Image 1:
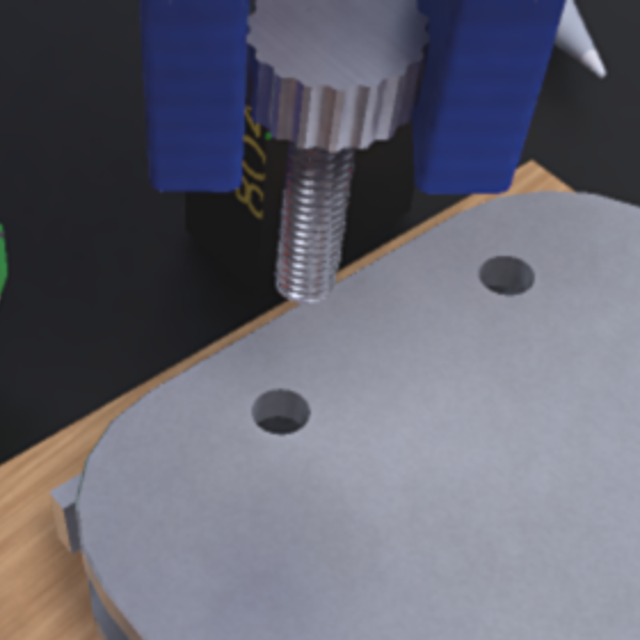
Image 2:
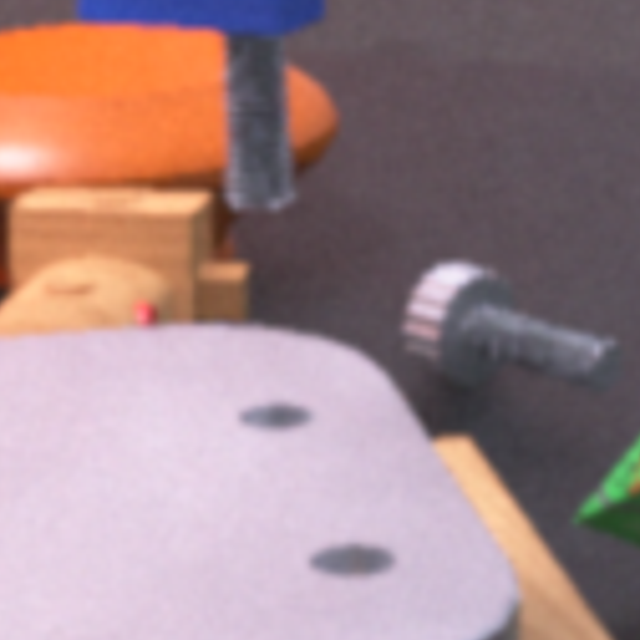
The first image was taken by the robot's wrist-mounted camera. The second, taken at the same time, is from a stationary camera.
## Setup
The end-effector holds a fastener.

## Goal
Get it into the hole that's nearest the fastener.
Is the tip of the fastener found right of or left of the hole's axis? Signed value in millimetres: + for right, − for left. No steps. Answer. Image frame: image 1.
1.2
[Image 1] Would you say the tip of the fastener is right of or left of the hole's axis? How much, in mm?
Right, 1.2 mm
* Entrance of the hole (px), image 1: (280, 411)
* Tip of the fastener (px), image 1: (304, 282)
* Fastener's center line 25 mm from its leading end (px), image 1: (335, 48)
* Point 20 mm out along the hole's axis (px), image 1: (292, 281)
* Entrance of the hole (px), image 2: (276, 416)
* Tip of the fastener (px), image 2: (260, 198)
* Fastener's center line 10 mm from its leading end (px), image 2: (255, 86)
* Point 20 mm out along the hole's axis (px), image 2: (270, 197)
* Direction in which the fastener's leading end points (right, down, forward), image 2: [0.04, 0.98, 0.20]
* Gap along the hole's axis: 20.2 mm
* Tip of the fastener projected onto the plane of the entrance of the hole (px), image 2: (266, 420)
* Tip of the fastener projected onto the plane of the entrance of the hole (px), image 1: (291, 414)
